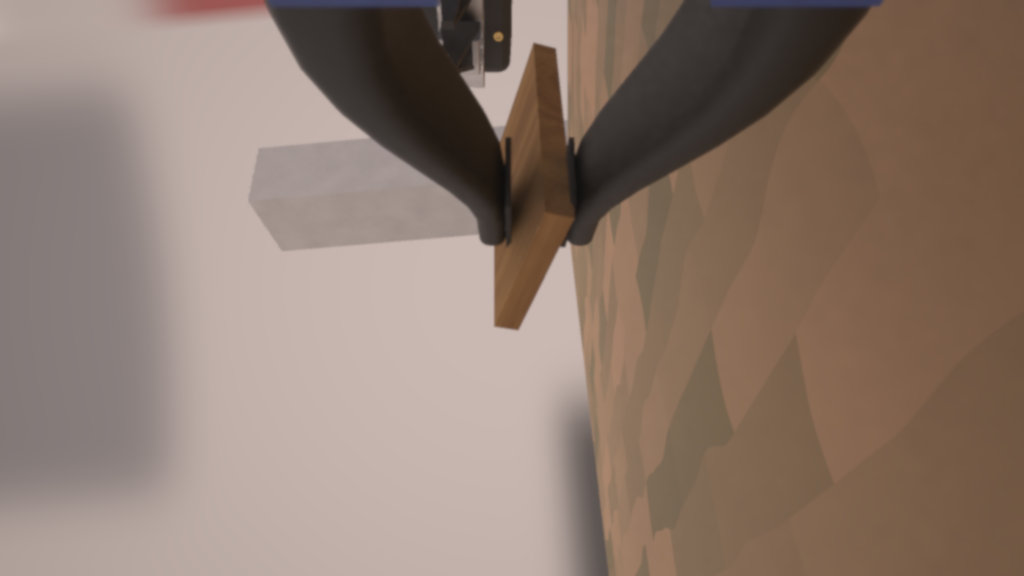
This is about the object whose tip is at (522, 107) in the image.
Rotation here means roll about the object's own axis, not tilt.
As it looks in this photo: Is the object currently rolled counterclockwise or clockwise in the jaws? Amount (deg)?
clockwise, 15.9 degrees

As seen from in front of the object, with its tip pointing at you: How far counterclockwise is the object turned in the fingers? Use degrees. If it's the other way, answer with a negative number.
15.9

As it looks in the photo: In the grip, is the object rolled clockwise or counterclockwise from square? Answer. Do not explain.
clockwise

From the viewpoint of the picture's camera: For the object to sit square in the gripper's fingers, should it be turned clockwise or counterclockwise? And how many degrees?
counterclockwise, 15.9 degrees
